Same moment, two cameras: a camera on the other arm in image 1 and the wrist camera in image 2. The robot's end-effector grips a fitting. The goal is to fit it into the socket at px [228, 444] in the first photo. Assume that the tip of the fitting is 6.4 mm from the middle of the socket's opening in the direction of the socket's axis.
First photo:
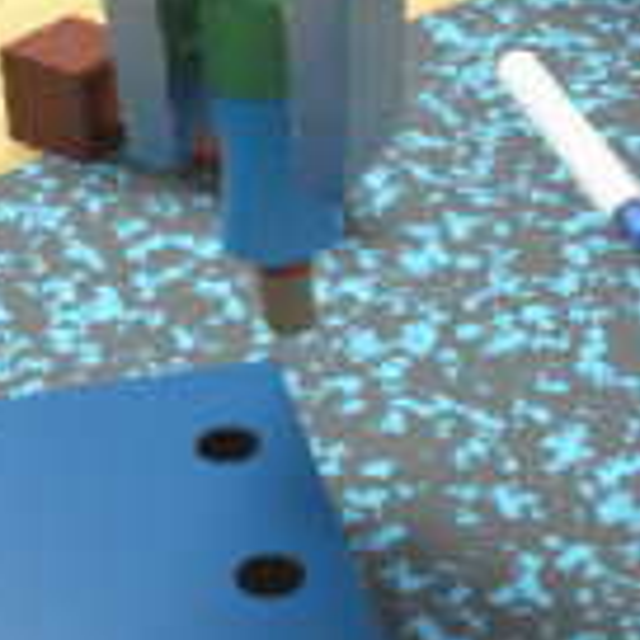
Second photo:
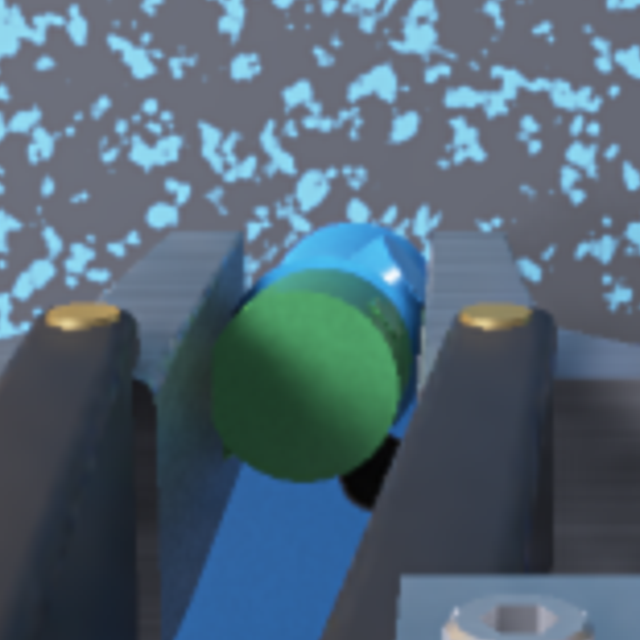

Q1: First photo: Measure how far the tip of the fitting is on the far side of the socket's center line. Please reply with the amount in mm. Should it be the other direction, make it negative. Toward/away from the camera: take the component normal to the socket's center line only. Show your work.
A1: Tip at (289, 322), socket at (228, 444)
Gap along the axis ≈ 6.4 mm
Pushed straight in, it lands at (291, 361)
Its miss has a component of 78.1 px to the far side
Scale that way ≈ 4.21 px/mm
Offset = 78.1 / 4.21 = 18.6 mm
So: 18.6
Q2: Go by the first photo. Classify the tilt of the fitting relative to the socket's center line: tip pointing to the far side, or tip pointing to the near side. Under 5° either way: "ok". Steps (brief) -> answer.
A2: Tip at (289, 322)
30 mm back along its center line: (270, 131)
If it were straight, that would be at (279, 124)
The difference has a component of 5.8 px to the near side
At about 3.47 px/mm, that's 5.8 / 3.47 = 1.7 mm
Its back end leans asin(1.7 / 30) = 3° that way, so its tip points to the far side
So: ok
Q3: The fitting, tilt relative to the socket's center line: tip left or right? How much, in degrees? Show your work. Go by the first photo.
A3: Tip at (289, 322)
30 mm back along its center line: (270, 131)
If it were straight, that would be at (279, 124)
The difference has a component of 10.4 px left
At about 7.79 px/mm, that's 10.4 / 7.79 = 1.3 mm
Its back end leans asin(1.3 / 30) = 2° that way, so its tip points right
So: Right, 2°
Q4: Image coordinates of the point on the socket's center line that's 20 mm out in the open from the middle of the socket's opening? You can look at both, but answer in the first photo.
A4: (219, 312)
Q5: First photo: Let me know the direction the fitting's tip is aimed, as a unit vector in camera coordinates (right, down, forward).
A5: [0.07, 0.85, 0.52]
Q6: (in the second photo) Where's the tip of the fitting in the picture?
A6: (371, 284)
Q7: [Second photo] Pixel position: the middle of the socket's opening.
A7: (378, 472)
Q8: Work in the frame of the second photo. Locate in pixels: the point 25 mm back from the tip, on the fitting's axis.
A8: (343, 326)
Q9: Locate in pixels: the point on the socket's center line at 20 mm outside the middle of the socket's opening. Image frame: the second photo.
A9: (361, 510)
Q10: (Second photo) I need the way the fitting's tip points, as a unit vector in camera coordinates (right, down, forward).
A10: [0.05, -0.07, 1.00]
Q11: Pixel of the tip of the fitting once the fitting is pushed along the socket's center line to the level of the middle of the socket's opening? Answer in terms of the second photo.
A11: (377, 279)
